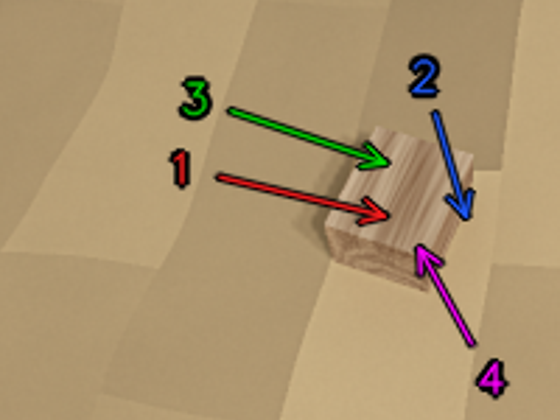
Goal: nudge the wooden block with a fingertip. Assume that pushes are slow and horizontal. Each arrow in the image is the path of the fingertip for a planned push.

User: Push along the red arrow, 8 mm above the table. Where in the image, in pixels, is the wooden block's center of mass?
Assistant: [402, 208]

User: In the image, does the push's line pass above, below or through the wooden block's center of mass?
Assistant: Below it

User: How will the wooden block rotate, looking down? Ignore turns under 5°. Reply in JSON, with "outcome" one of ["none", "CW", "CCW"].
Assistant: {"outcome": "CCW"}
